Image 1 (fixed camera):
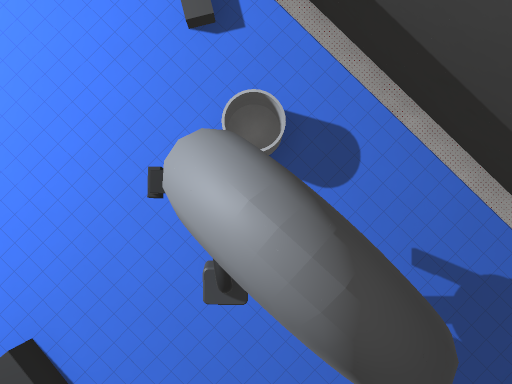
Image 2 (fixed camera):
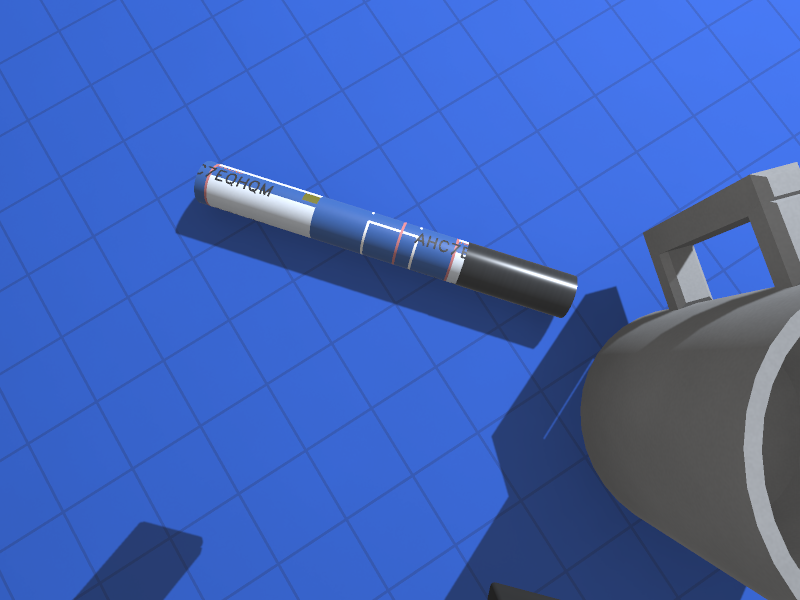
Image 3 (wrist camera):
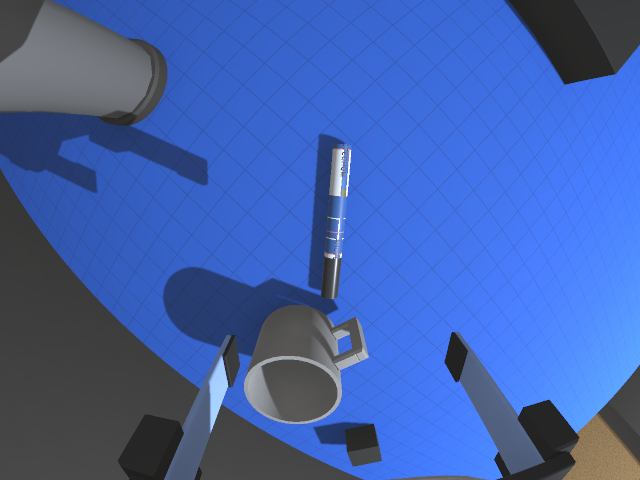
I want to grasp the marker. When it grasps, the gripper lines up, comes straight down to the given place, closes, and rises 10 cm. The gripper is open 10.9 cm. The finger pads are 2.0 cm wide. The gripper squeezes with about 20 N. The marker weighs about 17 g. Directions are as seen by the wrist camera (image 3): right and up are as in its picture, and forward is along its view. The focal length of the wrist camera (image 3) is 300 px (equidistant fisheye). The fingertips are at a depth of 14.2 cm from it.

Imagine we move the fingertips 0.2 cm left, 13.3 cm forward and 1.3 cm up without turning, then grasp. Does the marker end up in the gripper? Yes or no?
No

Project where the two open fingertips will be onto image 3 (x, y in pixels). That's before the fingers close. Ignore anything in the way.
(273, 286) and (389, 286)
